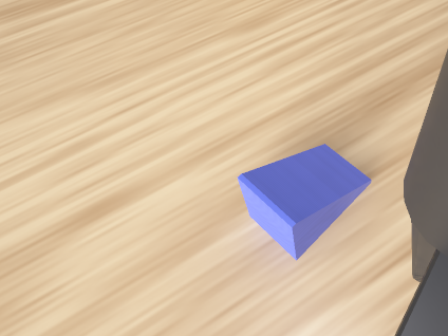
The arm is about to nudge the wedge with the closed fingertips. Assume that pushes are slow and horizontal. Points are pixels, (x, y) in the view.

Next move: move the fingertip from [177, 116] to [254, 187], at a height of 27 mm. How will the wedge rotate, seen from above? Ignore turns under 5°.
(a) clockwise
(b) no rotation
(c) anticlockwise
c
